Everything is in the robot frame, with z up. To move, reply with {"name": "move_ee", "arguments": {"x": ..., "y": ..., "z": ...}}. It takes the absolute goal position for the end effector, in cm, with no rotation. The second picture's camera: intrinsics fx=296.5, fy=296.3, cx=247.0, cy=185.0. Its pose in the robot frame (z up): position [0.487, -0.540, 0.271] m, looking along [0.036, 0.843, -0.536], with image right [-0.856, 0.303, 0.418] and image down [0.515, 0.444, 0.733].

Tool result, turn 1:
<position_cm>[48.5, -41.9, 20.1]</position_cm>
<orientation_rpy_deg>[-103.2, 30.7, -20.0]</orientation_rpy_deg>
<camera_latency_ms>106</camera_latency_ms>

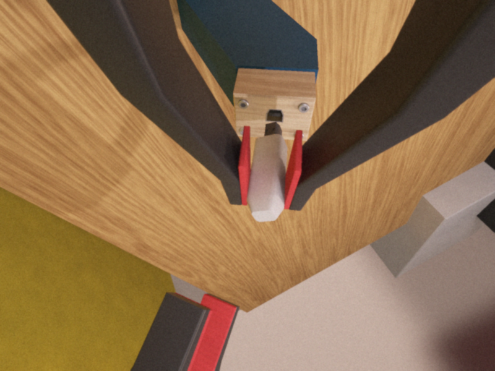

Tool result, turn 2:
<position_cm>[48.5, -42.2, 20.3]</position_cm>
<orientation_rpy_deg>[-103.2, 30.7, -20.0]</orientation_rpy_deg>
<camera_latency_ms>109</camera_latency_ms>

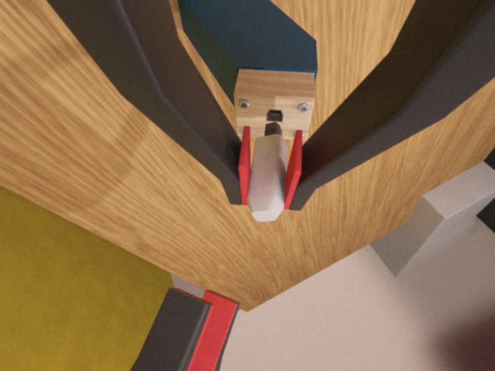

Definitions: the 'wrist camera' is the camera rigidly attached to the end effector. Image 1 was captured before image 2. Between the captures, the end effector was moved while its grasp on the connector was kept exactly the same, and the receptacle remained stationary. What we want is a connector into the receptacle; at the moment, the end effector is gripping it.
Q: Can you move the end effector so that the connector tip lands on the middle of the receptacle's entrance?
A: {"name": "move_ee", "arguments": {"x": 47.9, "y": -41.4, "z": 19.0}}
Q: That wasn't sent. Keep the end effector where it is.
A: {"name": "move_ee", "arguments": {"x": 48.5, "y": -42.2, "z": 20.3}}
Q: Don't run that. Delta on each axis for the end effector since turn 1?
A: [0.0, -0.3, 0.2]
